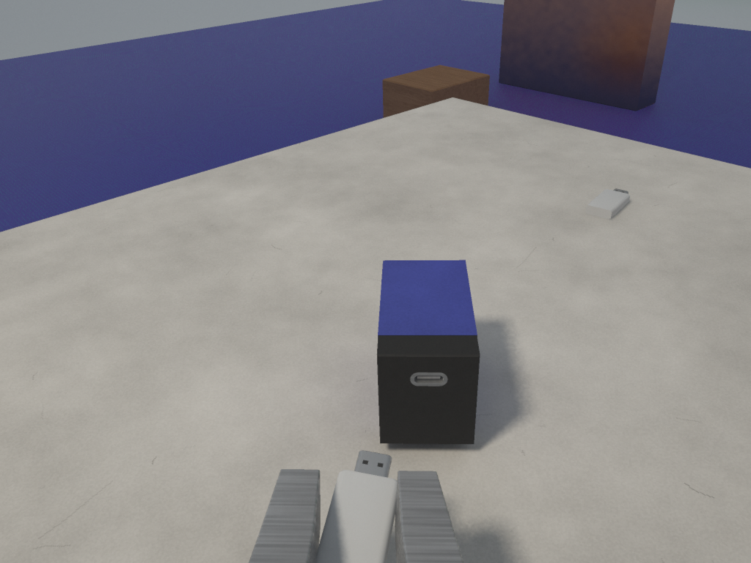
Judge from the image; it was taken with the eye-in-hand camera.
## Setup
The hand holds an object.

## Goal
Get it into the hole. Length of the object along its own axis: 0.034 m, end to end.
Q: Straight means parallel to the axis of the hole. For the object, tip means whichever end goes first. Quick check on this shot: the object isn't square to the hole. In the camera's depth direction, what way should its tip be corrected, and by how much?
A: Away from the camera, 11.2°
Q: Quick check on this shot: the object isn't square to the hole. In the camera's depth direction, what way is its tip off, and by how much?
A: Toward the camera, 11.2°
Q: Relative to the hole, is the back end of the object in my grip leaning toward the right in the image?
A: No
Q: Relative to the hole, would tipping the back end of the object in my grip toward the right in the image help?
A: Yes
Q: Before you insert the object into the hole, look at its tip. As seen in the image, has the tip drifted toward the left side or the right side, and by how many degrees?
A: The right side, 9.3 degrees
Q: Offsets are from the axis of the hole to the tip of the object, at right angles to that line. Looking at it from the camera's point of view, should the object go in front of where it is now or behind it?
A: behind
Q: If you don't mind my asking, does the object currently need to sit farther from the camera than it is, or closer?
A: farther
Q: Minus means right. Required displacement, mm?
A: -14 mm
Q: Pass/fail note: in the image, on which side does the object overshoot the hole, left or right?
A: Left
